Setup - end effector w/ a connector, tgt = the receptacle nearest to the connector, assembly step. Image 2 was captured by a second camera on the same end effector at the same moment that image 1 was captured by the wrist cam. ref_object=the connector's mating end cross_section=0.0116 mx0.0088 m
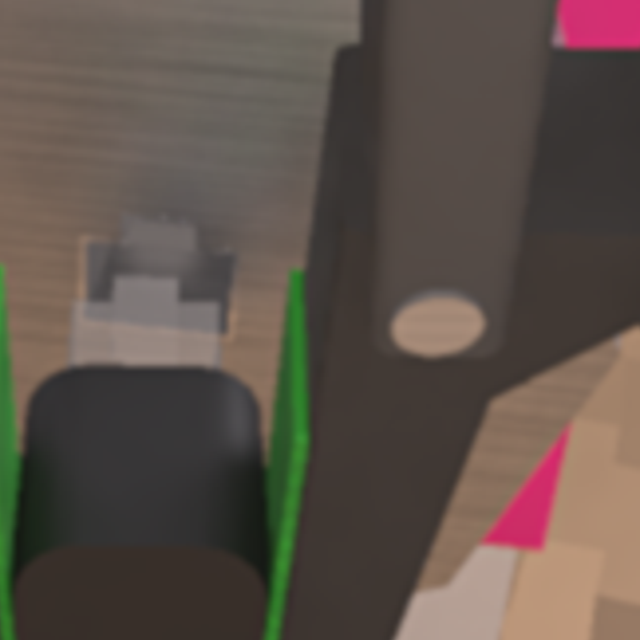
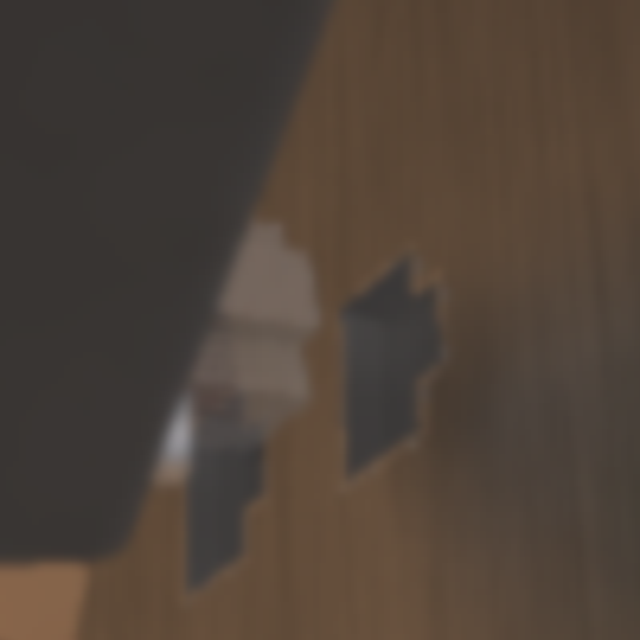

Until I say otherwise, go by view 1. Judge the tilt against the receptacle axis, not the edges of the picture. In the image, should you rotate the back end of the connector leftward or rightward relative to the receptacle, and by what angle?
Leftward, 8.6°

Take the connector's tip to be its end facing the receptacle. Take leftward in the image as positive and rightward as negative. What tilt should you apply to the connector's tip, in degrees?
-8.6°

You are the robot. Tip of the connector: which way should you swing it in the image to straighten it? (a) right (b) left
a

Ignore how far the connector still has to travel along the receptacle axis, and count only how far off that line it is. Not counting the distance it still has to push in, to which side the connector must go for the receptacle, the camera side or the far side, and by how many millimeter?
To the camera side, 1 mm.
